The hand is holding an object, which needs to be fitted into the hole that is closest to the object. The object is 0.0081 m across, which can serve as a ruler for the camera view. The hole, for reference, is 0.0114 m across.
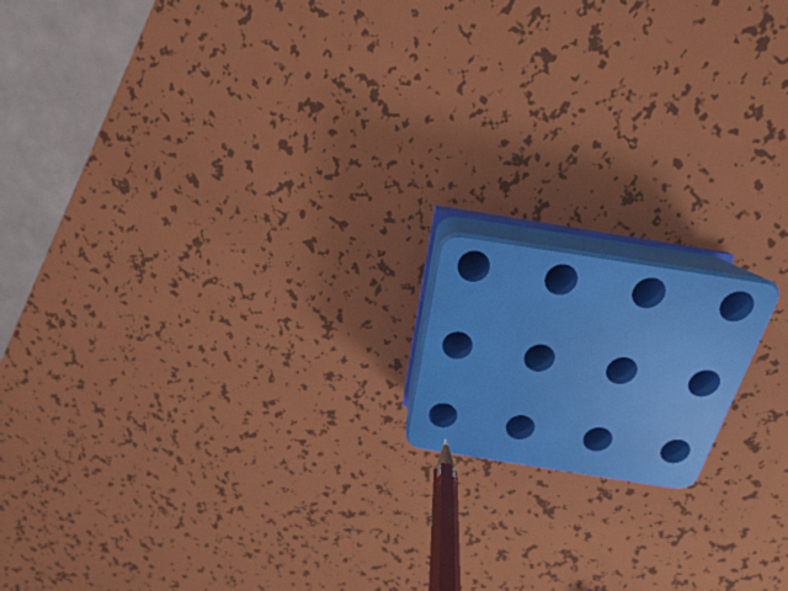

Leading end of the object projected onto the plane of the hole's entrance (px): [444, 416]
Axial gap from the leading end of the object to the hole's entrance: 15.4 mm
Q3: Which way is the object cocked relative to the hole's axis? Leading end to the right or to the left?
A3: Right
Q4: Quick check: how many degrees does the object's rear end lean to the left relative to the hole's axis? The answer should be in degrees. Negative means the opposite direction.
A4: 2.3
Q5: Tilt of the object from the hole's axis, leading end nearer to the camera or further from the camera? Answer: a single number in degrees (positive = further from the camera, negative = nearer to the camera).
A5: -0.3
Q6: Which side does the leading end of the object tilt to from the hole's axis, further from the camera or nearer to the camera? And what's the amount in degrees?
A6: Nearer, 0.3 degrees
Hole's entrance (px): [443, 415]
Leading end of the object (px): [445, 439]
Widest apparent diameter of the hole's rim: 29 px
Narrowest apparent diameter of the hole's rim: 25 px
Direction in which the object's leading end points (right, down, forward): [0.10, -0.36, 0.93]
